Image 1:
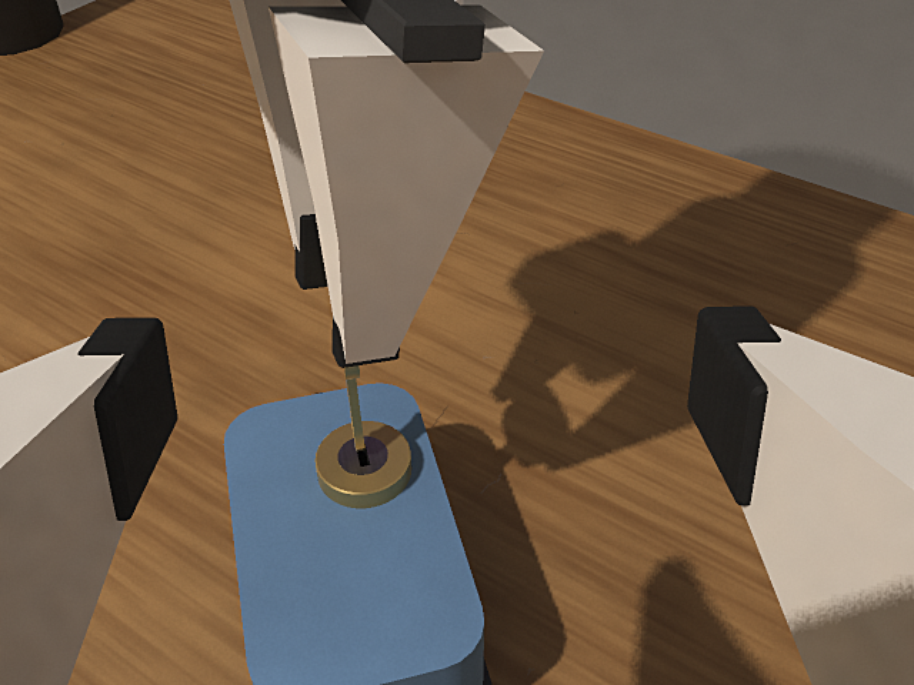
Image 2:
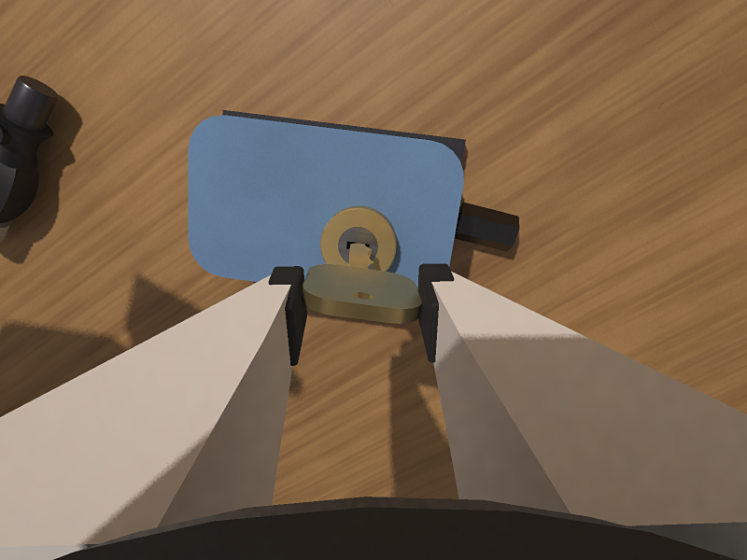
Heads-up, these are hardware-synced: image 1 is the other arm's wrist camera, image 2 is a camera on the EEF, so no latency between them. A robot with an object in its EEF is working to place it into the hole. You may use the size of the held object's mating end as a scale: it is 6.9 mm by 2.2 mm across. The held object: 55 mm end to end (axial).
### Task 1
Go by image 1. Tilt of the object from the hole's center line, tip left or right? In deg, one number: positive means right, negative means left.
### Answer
0

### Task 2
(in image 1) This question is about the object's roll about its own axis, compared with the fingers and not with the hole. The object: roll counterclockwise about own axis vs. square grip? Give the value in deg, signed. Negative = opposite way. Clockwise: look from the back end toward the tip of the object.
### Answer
-9

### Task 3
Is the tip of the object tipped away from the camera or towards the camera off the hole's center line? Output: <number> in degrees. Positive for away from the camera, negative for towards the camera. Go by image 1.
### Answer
-6

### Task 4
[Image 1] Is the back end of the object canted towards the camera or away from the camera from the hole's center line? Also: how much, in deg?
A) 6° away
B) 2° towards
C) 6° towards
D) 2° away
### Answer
A

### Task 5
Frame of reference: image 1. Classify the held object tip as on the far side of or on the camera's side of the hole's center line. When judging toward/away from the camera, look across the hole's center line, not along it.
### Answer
Far side

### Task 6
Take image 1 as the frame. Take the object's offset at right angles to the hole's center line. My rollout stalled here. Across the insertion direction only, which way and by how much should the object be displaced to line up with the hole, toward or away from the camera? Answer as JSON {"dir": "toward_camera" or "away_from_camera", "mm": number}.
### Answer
{"dir": "toward_camera", "mm": 1.1}

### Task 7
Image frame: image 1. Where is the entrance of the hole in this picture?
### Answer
(362, 455)

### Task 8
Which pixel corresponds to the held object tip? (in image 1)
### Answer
(359, 448)

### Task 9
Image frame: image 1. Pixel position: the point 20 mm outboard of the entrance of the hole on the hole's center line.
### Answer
(356, 402)

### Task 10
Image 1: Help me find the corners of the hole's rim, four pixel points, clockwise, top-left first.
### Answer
(355, 445), (365, 443), (370, 465), (360, 467)

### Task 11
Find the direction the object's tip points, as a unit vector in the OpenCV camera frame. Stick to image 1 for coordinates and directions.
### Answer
[0.03, 0.79, 0.61]

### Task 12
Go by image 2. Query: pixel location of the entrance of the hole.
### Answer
(357, 246)

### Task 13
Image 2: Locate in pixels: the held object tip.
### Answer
(361, 246)

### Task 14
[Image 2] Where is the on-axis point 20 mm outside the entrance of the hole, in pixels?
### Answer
(350, 262)

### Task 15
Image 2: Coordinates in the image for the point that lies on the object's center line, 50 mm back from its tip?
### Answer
(362, 302)

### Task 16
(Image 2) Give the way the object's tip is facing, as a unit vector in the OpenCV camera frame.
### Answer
[-0.03, -0.30, 0.95]

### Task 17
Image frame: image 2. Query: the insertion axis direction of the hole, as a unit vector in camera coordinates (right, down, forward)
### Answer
[0.08, -0.29, 0.95]

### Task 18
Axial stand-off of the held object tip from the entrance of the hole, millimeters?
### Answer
1.7 mm

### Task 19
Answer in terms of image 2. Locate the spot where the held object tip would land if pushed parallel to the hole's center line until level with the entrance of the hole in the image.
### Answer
(361, 245)

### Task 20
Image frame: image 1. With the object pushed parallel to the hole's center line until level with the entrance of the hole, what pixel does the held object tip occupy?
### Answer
(360, 452)

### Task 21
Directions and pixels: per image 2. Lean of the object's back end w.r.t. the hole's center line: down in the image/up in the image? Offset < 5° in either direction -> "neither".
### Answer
neither
